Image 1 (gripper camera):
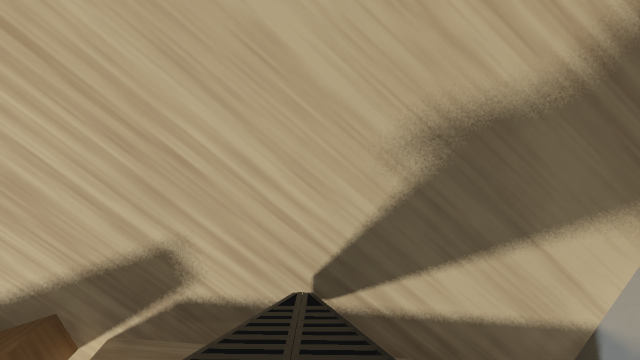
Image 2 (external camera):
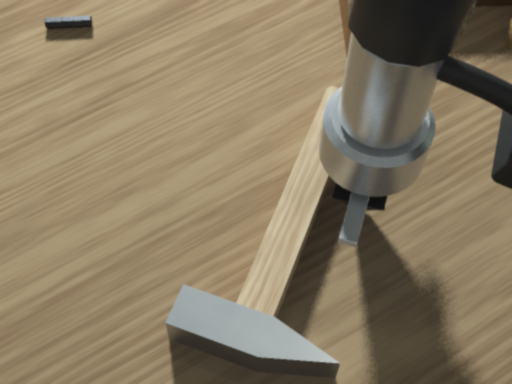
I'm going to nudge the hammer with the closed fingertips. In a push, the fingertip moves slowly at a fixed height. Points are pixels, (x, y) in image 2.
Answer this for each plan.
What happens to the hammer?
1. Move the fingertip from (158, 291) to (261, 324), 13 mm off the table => It slides along with almost no turn.
